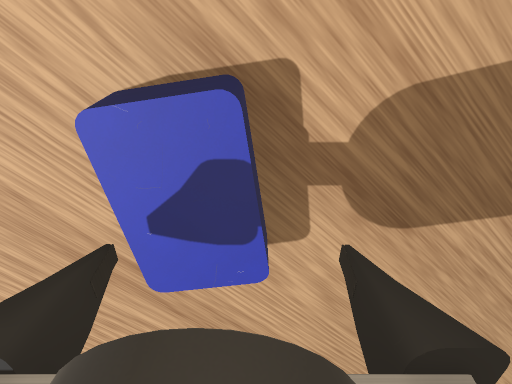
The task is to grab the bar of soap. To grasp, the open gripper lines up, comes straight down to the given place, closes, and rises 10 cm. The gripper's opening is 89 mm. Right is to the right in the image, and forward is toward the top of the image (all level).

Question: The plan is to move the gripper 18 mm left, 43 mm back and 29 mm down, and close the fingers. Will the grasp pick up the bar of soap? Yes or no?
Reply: No

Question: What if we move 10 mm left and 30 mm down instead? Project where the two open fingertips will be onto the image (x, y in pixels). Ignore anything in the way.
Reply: [118, 209] and [303, 210]

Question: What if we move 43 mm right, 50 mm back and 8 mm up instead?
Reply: [228, 346] and [422, 346]

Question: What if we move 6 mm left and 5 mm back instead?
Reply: [104, 260] and [324, 261]

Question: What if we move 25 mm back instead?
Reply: [129, 295] and [332, 296]
